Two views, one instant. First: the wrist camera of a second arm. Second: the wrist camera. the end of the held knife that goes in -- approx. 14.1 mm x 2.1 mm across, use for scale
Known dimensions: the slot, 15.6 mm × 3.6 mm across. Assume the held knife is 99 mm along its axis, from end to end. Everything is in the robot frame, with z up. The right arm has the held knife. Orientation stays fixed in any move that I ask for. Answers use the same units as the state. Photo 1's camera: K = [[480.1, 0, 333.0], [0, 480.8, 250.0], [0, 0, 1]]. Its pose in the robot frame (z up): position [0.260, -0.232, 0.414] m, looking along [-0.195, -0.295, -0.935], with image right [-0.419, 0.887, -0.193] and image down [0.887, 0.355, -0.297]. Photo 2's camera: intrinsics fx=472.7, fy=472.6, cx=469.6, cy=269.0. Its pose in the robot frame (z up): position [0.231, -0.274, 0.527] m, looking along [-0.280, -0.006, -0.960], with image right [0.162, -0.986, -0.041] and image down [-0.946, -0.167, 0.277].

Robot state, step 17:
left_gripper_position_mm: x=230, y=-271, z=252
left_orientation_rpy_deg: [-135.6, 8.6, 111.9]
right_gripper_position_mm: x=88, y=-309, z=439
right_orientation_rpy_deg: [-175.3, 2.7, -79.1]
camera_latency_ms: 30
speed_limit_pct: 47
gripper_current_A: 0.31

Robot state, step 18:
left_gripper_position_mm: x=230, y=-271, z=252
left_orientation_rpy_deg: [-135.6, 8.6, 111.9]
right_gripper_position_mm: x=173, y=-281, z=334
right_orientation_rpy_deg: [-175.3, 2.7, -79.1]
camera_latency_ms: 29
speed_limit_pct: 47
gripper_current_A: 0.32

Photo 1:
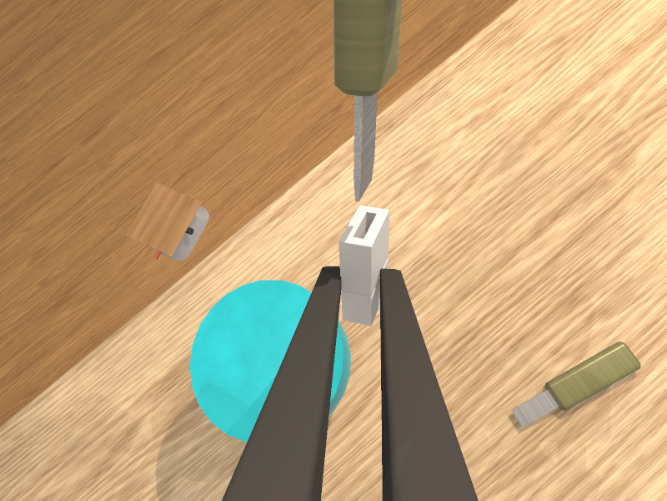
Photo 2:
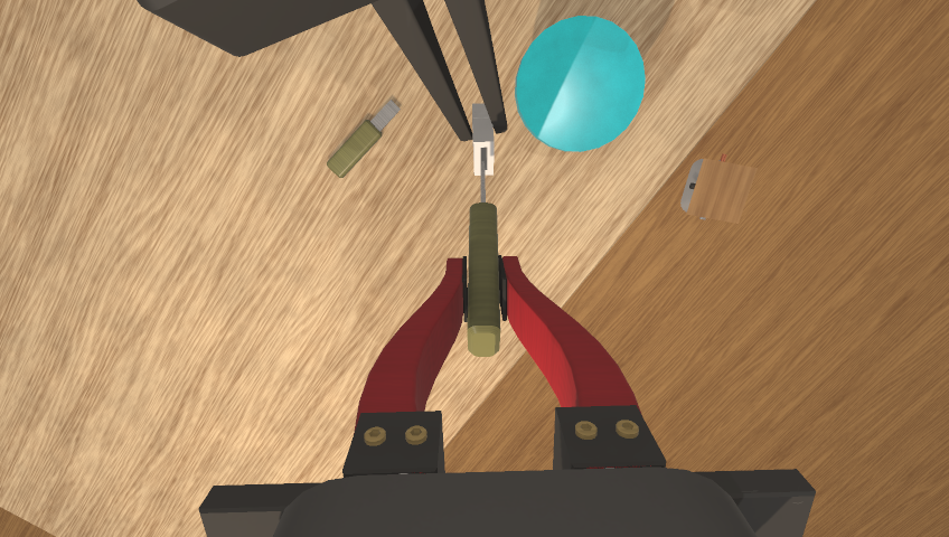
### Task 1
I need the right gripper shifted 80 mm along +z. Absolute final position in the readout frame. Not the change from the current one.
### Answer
x=173, y=-281, z=414

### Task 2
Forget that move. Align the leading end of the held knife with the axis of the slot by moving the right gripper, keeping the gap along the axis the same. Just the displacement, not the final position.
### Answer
x=-4, y=-2, z=-3
